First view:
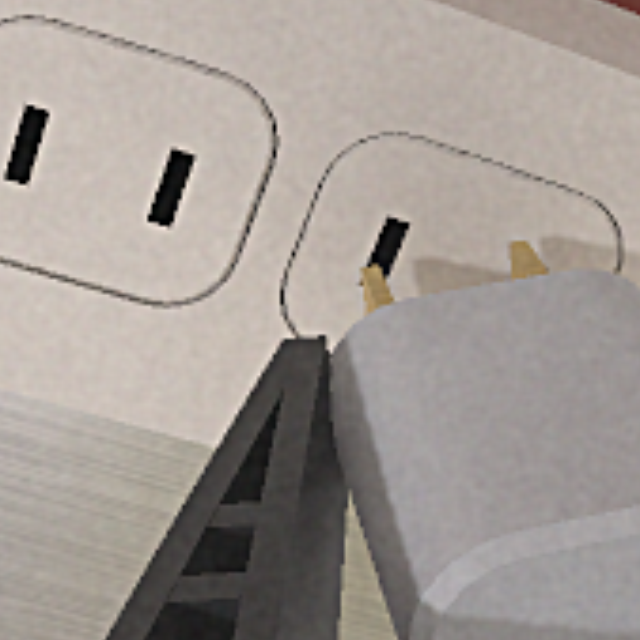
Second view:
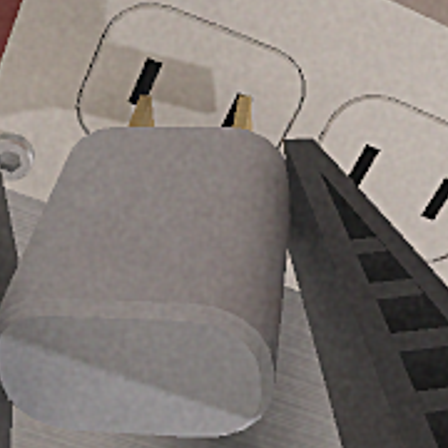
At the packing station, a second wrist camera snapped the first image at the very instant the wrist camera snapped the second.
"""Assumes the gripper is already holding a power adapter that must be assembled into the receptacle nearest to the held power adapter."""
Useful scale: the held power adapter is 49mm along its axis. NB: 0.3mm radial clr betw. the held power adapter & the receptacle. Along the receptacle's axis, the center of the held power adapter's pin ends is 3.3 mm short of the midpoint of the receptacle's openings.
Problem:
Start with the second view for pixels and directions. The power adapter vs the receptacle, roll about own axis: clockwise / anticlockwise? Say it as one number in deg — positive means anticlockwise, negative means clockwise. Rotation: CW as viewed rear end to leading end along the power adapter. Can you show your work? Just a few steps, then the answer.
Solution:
Across its leading end, its midline runs from (142, 116) to (252, 117)
Matched to the receptacle, that would run from (146, 94) to (247, 138)
So it's rolled about 27° anticlockwise
Answer: 27

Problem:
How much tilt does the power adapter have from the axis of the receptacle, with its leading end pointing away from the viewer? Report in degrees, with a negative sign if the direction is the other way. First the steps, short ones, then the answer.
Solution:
Leading end at (196, 116)
30 mm back along its center line: (159, 253)
If it were straight, that would be at (197, 249)
The difference has a component of 4.9 px away from the viewer
At about 7.97 px/mm, that's 4.9 / 7.97 = 0.6 mm
Its rear end leans asin(0.6 / 30) = 1° that way, so its leading end points toward the viewer
Answer: -1

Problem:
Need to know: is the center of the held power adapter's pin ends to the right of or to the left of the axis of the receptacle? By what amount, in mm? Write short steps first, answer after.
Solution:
Leading end at (196, 116), receptacle at (190, 100)
Gap along the axis ≈ 3.3 mm
Pushed straight in, it lands at (196, 105)
Its miss has a component of 6.6 px to the right
Scale that way ≈ 7.64 px/mm
Offset = 6.6 / 7.64 = 0.9 mm
Answer: Right, 0.9 mm

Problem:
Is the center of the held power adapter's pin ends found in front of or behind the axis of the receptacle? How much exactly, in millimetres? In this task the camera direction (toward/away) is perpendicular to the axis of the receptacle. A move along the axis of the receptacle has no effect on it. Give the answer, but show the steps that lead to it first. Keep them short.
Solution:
The second view: leading end at (196, 116), receptacle at (190, 100)
The first view: leading end at (446, 285), receptacle at (452, 276)
Let g be the gap along the axis, d the offset away from the second view's camera, and s the offset to the right in the second view
s ≈ 0.9 mm
In the second view it looks 2.1 mm out along the axis: 0.44 g + 0.9 d - 0.01 s = 2.1
In the first view it looks 0.6 mm out along the axis: 0.44 g - 0.88 d - 0.17 s = 0.6
Solving: g = 3.2 mm, d = 0.8 mm
Answer: Behind, 0.8 mm

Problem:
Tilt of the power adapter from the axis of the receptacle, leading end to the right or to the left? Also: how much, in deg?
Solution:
Right, 7 degrees

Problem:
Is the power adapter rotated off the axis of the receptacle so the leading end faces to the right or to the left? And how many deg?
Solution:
Right, 7 degrees
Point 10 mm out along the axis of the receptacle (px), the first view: (464, 329)
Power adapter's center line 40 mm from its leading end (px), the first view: (587, 545)
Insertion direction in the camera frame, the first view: [-0.16, -0.57, 0.81]
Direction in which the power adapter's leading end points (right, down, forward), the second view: [0.16, -0.61, 0.78]
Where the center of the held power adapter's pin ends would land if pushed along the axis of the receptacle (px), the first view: (442, 269)

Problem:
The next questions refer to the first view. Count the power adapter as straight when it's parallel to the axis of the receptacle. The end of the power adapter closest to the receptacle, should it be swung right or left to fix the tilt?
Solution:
It should be swung right.
